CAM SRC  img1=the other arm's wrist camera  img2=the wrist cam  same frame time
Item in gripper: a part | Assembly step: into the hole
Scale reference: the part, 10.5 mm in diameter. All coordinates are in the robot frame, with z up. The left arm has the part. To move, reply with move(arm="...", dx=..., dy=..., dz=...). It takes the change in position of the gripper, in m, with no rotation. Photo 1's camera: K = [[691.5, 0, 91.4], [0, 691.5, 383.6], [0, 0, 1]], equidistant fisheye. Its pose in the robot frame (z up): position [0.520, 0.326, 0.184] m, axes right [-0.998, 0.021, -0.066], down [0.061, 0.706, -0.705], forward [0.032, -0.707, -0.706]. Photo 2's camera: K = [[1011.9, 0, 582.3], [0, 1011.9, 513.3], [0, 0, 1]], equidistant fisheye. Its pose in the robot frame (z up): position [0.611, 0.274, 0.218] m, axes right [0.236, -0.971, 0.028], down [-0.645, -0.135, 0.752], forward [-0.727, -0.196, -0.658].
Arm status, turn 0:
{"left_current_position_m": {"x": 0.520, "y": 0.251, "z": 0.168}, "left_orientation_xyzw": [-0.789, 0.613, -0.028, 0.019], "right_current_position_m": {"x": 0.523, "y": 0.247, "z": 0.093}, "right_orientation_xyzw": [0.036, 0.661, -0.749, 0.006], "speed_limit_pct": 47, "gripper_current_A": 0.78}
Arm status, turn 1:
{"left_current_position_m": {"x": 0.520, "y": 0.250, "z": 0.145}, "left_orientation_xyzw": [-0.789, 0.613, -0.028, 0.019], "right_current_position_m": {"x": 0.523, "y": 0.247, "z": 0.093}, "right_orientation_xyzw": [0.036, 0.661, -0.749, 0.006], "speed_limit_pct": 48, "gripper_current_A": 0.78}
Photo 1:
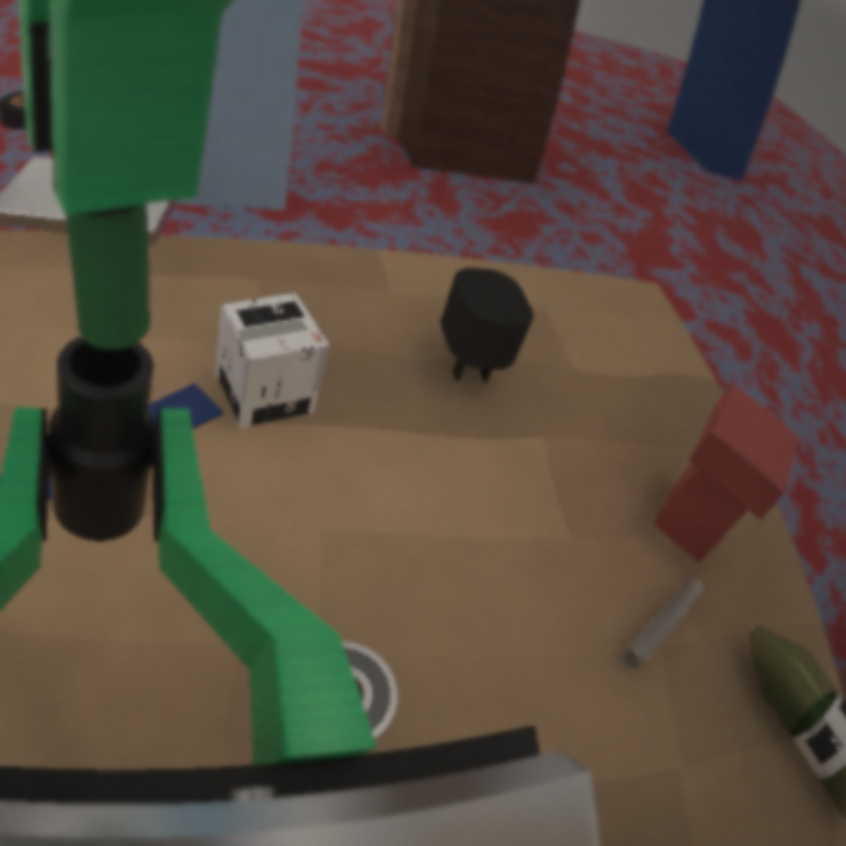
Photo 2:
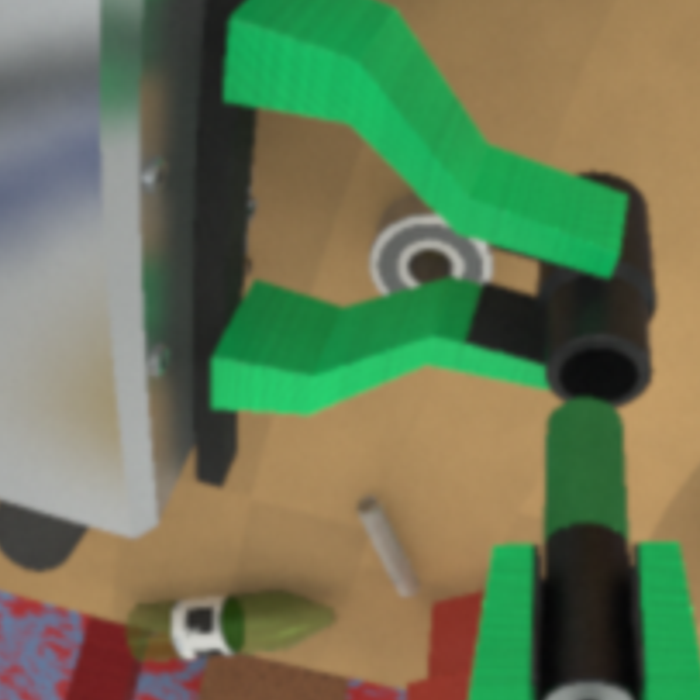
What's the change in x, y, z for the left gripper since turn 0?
{"x": 0.000, "y": -0.001, "z": -0.023}

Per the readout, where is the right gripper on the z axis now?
0.093
